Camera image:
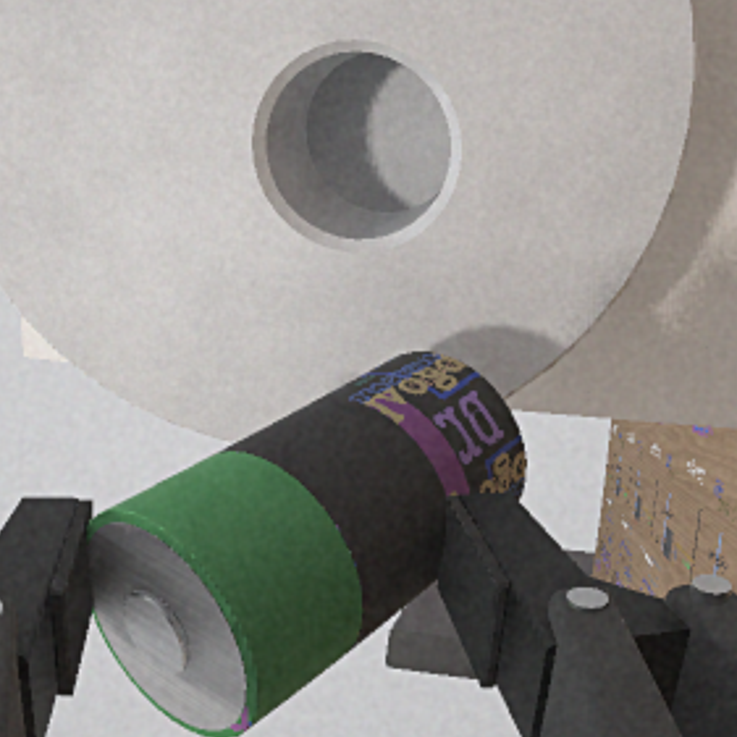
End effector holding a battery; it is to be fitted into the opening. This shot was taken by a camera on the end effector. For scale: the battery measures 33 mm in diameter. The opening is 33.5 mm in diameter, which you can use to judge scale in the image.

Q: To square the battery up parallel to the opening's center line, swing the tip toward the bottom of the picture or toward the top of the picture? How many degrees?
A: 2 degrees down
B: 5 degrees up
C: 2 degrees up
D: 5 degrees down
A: D
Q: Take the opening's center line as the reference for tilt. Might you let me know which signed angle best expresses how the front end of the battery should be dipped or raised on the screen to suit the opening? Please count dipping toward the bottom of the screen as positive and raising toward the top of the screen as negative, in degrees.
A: +5°
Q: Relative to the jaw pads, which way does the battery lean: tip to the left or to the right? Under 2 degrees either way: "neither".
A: Right
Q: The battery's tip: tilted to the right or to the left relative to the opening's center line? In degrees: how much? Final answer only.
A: Right, 26 degrees
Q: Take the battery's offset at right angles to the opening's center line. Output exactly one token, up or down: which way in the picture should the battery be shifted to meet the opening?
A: up
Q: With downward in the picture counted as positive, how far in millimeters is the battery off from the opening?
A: +45.6 mm
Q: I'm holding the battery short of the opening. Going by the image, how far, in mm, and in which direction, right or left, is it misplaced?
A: 20.0 mm, right
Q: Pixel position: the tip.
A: (440, 445)
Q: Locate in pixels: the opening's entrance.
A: (354, 147)
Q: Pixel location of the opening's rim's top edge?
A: (356, 51)
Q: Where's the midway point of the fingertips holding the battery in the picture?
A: (269, 547)
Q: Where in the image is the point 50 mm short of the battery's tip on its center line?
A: (223, 590)
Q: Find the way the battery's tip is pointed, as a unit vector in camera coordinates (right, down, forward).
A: [0.72, -0.26, 0.65]
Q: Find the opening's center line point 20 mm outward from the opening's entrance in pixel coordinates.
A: (328, 160)
